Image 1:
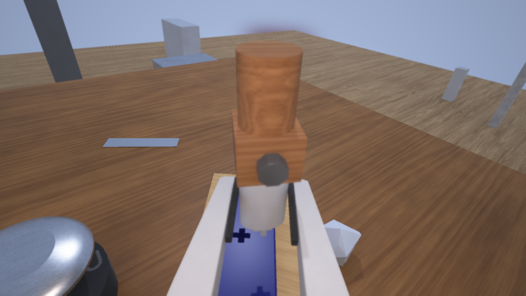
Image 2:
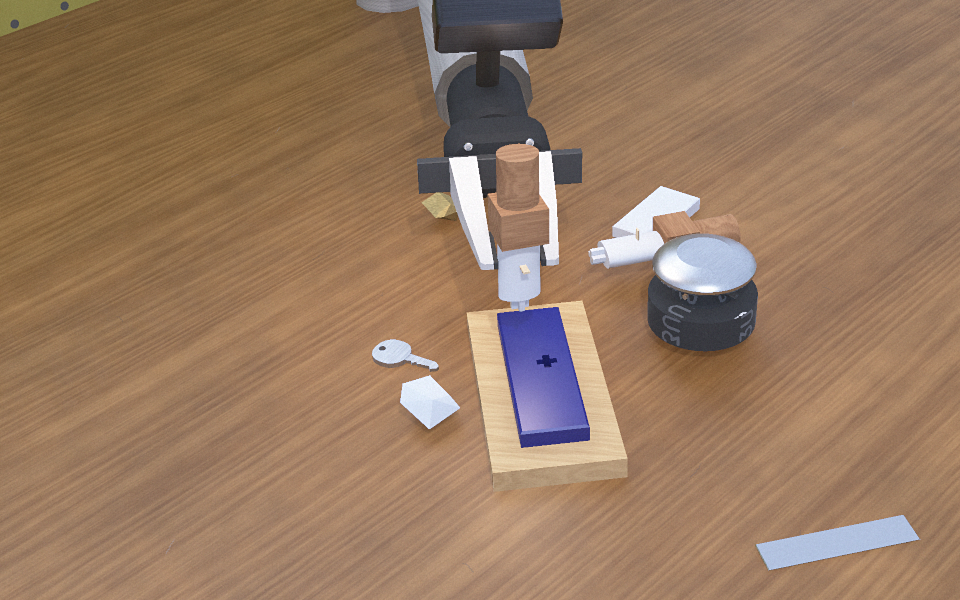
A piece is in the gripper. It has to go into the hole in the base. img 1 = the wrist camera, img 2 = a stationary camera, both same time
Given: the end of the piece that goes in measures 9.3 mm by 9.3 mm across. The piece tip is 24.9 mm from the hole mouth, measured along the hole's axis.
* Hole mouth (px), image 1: (241, 235)
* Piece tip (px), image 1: (262, 228)
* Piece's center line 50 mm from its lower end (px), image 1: (265, 147)
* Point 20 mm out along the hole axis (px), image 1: (242, 211)
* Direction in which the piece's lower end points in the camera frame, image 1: [-0.03, 0.81, 0.58]
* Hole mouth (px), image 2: (546, 361)
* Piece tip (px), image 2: (519, 306)
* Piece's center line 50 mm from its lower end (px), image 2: (518, 220)
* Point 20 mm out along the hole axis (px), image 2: (545, 329)
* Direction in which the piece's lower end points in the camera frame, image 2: [0.03, 0.84, 0.55]
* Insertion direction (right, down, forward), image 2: [0.05, 0.81, 0.58]
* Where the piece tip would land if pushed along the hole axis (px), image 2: (521, 345)
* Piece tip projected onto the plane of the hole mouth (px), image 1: (259, 258)
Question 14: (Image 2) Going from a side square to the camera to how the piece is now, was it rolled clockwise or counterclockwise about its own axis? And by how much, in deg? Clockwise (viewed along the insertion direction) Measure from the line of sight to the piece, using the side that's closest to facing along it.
Counterclockwise, 16.5 deg
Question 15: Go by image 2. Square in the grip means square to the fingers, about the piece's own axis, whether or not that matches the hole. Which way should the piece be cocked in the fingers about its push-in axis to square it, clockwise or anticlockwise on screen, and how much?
clockwise, 10.5°
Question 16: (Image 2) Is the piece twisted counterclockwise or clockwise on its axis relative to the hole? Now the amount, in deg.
Counterclockwise, 9.7 deg
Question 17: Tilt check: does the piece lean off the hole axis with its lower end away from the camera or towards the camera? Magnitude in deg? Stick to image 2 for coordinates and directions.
Towards, 2.4 deg
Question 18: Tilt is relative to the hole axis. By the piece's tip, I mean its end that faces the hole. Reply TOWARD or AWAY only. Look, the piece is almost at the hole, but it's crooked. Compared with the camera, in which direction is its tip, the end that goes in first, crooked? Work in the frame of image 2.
TOWARD
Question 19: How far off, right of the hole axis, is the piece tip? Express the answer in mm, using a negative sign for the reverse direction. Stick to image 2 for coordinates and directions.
-13
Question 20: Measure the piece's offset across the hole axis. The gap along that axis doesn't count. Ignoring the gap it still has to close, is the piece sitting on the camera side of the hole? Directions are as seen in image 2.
No
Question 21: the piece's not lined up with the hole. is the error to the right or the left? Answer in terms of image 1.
to the right
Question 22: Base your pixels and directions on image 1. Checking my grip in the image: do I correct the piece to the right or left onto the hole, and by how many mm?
Left, 11 mm
